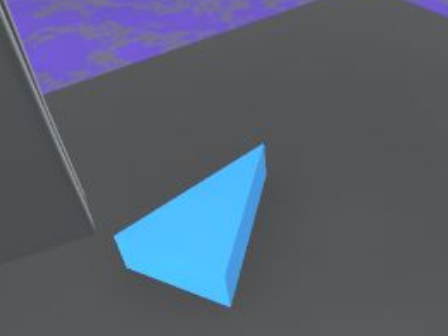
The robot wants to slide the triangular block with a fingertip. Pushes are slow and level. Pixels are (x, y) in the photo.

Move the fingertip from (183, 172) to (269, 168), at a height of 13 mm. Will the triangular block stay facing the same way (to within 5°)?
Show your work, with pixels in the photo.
In the photo, it goes mostly right.
The center of mass is at (207, 228). Projected to the push's height, it's at (206, 220).
The push's line passes above the center of mass.
Pushing right, above the center of mass, turns it clockwise.
Answer: No
